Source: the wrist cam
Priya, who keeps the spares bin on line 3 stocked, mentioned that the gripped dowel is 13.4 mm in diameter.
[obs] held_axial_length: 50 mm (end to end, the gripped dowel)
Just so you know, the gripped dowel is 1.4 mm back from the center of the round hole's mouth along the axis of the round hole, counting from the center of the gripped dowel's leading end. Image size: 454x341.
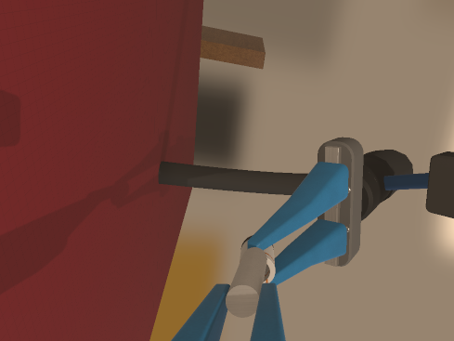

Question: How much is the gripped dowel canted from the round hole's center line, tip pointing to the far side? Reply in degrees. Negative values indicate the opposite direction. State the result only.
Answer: 10
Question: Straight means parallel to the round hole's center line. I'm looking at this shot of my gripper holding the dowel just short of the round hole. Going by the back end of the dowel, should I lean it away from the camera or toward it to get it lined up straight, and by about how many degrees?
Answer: Away from the camera, 10°
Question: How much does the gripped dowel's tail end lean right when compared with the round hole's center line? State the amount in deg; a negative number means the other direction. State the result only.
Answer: -5
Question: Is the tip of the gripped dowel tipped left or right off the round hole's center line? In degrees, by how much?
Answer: right, 5 degrees
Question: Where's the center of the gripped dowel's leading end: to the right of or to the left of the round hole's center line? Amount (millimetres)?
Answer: left, 1.4 mm
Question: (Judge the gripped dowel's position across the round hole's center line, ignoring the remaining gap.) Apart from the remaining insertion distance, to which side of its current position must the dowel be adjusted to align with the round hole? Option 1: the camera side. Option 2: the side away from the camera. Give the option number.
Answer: 2
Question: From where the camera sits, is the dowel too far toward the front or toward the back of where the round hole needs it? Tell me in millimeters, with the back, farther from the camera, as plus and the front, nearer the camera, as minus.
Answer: -8.5 mm
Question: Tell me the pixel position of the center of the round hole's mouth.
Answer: (256, 272)
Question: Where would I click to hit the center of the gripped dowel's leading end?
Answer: (254, 259)
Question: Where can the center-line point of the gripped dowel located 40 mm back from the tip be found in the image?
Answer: (245, 290)
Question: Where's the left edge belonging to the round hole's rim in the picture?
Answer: (243, 272)
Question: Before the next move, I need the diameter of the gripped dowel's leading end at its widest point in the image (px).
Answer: 25 px
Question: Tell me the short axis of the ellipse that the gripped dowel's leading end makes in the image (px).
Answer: 24 px
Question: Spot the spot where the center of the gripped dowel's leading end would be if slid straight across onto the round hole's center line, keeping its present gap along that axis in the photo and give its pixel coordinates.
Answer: (256, 273)
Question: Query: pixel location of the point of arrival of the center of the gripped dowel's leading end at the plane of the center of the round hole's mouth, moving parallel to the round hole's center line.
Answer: (254, 258)
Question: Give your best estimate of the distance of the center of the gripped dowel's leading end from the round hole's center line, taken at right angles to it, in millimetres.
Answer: 8.6 mm
